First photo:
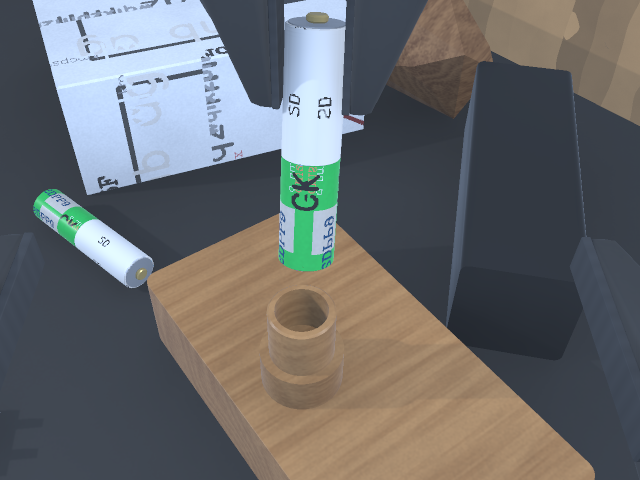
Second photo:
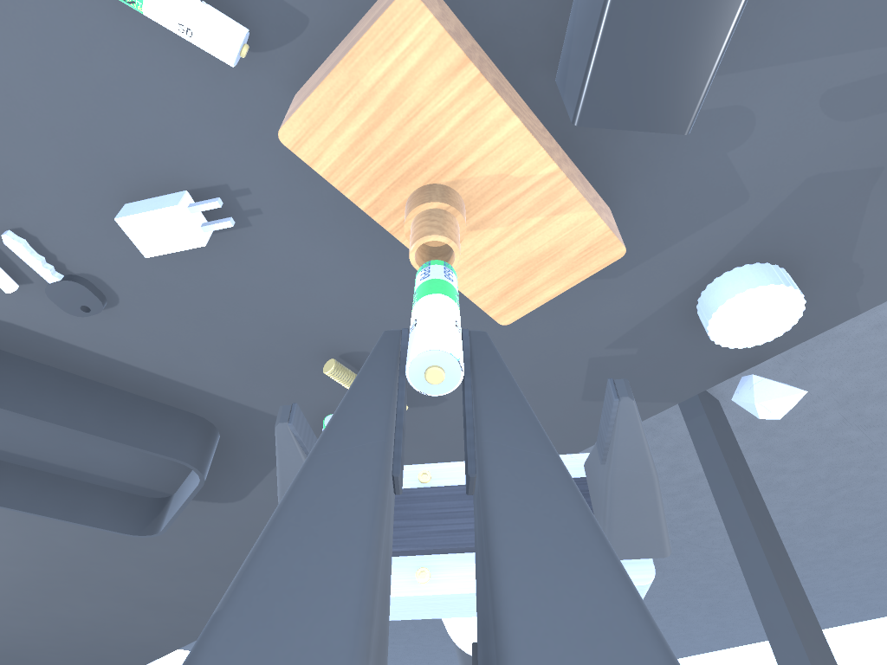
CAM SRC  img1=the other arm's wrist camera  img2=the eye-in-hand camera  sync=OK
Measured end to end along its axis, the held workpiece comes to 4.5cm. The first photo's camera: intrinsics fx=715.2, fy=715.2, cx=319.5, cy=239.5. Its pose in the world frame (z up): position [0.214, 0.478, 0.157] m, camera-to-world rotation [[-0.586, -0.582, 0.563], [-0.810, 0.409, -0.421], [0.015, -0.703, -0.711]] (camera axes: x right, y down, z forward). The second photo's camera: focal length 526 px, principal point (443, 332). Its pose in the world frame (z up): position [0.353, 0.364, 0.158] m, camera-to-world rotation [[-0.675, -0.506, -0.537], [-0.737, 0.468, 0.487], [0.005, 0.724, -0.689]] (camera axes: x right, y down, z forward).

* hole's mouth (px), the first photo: (301, 309)
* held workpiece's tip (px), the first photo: (306, 259)
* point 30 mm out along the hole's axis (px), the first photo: (301, 198)
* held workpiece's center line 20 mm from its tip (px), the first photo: (310, 160)
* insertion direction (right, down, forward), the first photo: [-0.01, 0.70, 0.71]
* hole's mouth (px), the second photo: (434, 257)
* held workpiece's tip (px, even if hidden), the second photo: (436, 279)
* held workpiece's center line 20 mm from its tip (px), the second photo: (435, 313)
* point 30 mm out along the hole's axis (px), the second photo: (434, 338)
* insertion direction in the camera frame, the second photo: [0.00, -0.72, 0.69]
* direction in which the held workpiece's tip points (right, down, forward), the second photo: [0.00, -0.47, 0.88]
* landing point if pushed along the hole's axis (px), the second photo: (436, 249)
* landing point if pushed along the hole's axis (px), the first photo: (305, 300)

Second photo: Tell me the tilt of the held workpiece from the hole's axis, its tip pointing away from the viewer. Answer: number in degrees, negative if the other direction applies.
+18.3

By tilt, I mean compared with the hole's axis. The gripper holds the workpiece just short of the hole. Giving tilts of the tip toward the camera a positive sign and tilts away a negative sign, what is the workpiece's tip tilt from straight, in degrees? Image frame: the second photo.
-18.3°

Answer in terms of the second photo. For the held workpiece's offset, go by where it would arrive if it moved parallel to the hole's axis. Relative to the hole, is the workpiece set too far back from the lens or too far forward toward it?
Too far forward toward the lens, 2.6 mm.

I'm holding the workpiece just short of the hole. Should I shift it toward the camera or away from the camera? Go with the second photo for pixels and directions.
I should shift it away from the camera.

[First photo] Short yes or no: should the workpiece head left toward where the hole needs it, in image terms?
Yes
